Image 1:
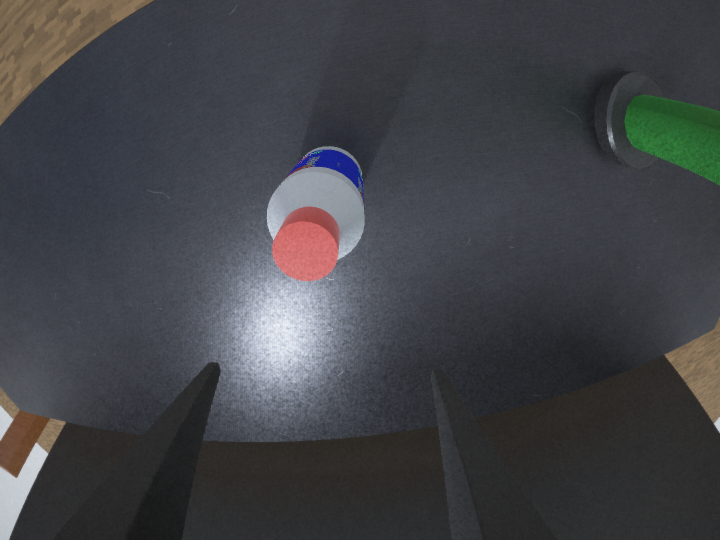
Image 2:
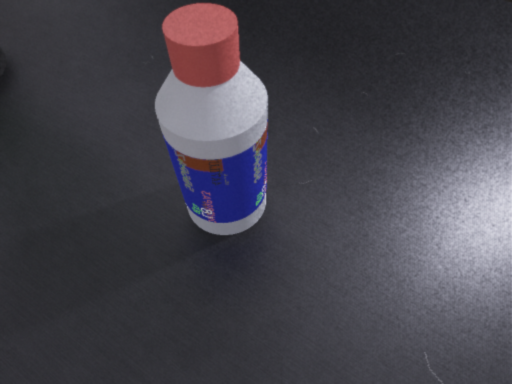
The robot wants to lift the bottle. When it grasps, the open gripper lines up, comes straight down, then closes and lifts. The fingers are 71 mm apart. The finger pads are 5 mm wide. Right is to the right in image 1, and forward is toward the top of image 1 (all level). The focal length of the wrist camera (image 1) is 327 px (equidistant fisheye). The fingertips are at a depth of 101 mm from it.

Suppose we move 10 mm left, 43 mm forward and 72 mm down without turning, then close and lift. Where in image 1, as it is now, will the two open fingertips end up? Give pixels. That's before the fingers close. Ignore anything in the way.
[235, 183] and [389, 182]

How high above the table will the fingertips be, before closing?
100 mm

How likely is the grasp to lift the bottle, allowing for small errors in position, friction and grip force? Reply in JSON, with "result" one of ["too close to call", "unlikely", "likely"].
{"result": "unlikely"}

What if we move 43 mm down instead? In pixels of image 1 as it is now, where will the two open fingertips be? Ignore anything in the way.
[250, 295] and [414, 298]

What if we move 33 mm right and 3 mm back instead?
[315, 378] and [518, 372]

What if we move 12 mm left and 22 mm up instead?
[166, 411] and [401, 430]

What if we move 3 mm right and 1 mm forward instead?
[226, 365] and [440, 370]
